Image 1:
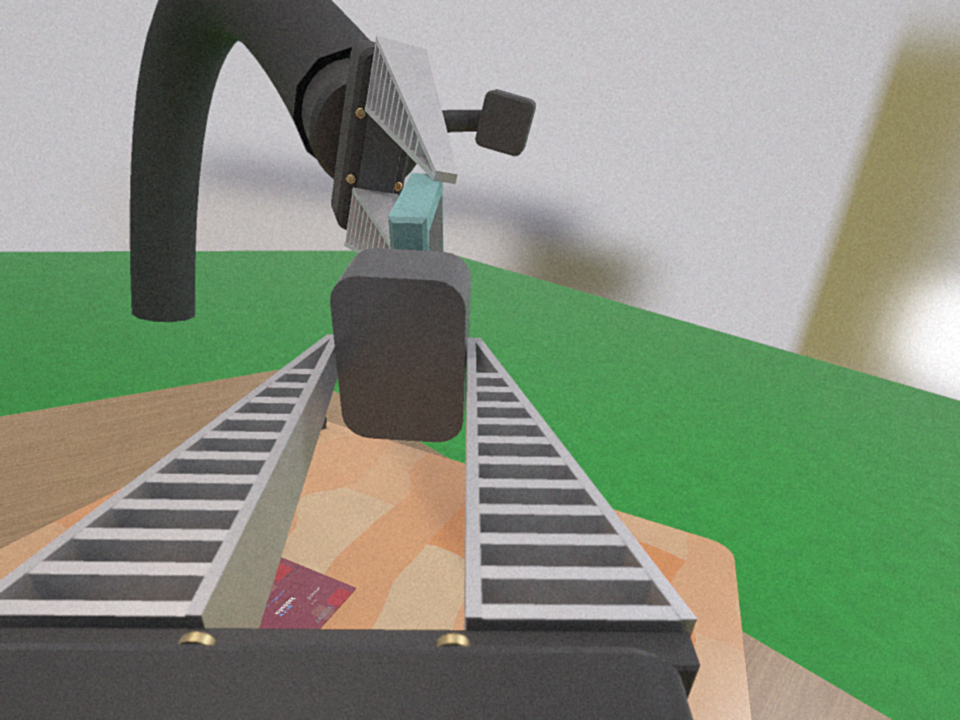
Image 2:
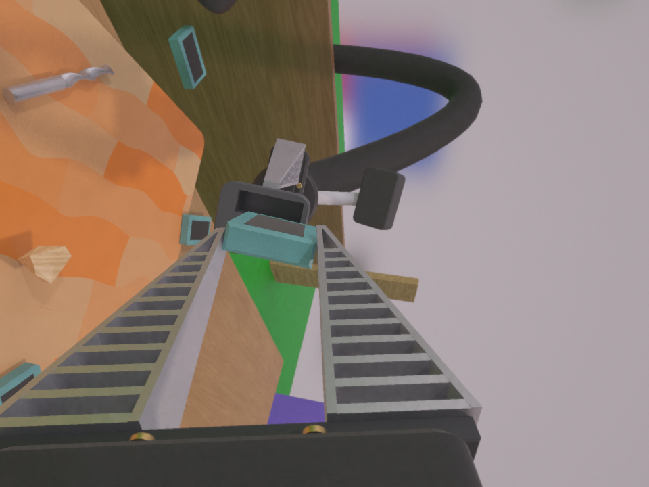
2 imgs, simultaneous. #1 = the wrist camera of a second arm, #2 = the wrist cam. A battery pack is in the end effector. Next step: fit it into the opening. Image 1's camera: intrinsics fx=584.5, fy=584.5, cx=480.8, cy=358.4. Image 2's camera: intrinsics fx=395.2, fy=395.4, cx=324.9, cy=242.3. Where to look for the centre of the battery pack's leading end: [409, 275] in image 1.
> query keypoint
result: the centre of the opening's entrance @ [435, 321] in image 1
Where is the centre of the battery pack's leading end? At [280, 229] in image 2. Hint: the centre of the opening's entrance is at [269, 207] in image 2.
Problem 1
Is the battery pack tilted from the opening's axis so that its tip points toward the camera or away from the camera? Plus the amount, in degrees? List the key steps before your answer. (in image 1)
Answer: Tip at [409, 275]
50 mm back along its center line: [426, 225]
If it were straight, that would be at [429, 227]
The difference has a component of 1.0 px toward the camera
At about 2.4 px/mm, that's 1.0 / 2.4 = 0.4 mm
Its back end leans asin(0.4 / 50) = 0° that way
Final answer: 0°
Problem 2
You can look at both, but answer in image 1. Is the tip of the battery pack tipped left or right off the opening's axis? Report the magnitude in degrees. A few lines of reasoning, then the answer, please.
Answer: Tip at [409, 275]
50 mm back along its center line: [426, 225]
If it were straight, that would be at [429, 227]
The difference has a component of 3.0 px left
At about 2.53 px/mm, that's 3.0 / 2.53 = 1.2 mm
Its back end leans asin(1.2 / 50) = 1° that way, so its tip points right
Final answer: right, 1°
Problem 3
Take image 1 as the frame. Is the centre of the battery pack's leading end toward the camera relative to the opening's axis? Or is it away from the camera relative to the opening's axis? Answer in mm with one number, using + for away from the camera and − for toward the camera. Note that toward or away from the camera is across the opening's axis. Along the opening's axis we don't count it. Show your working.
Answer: Tip at [409, 275], opening at [435, 321]
Gap along the axis ≈ 13.4 mm
Pushed straight in, it lands at [402, 292]
Its miss has a component of 17.4 px toward the camera
Scale that way ≈ 2.87 px/mm
Offset = 17.4 / 2.87 = 6.1 mm
Final answer: -6.1
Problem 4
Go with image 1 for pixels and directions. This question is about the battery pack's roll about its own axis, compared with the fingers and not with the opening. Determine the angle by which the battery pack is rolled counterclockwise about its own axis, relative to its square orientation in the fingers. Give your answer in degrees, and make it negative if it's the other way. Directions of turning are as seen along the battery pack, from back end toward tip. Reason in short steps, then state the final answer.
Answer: Across its tip, its midline runs from [395, 275] to [423, 275]
Square in the fingers, that would run from [395, 271] to [423, 279]
So it's rolled about 14° clockwise
Final answer: -14
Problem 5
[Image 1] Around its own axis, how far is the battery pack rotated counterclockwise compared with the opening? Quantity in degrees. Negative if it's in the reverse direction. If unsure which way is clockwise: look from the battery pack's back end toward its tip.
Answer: -1
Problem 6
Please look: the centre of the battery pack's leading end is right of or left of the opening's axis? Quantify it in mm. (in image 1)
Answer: left, 12.3 mm
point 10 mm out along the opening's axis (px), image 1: [438, 307]
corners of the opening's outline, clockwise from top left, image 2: [238, 189], [304, 203], [299, 224], [234, 211]
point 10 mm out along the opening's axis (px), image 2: [267, 208]
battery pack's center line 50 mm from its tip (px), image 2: [271, 243]
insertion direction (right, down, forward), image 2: [-0.03, -0.13, 0.99]
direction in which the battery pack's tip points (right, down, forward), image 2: [-0.04, -0.15, 0.99]
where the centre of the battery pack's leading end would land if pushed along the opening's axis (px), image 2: [282, 227]
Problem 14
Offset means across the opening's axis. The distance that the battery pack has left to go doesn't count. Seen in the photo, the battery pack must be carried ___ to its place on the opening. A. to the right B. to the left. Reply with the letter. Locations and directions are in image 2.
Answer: B
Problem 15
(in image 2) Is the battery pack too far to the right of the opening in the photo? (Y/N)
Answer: Y
